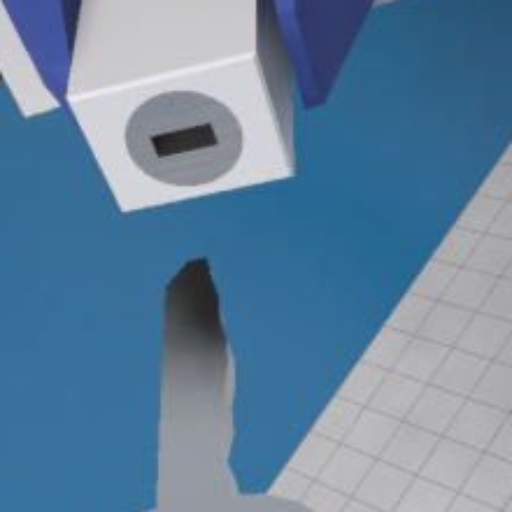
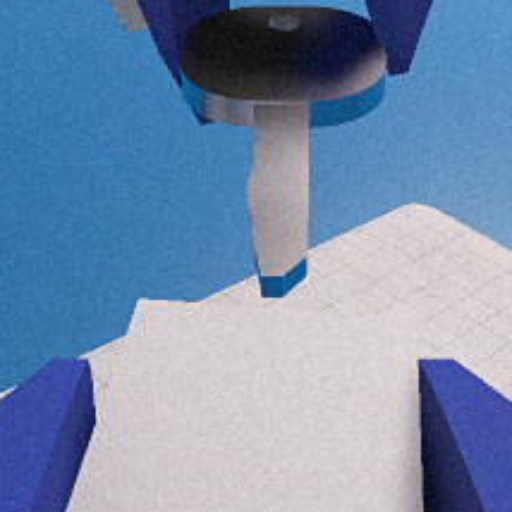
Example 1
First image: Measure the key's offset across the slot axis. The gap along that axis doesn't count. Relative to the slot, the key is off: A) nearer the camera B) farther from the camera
B
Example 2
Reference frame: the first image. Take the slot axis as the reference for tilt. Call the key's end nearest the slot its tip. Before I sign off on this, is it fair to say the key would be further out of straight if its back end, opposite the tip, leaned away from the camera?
No
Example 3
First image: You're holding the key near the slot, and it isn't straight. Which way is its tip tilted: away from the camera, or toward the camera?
away
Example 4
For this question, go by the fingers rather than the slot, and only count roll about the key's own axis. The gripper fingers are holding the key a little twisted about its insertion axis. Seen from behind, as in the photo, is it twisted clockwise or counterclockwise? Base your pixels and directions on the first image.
Counterclockwise
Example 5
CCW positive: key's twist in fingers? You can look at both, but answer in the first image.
+17°
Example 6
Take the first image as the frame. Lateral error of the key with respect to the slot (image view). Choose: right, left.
Right
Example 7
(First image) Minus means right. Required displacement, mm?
2.3 mm
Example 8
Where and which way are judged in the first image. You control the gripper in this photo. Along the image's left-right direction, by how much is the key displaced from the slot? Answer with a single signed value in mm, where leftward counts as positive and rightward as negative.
-2.3 mm
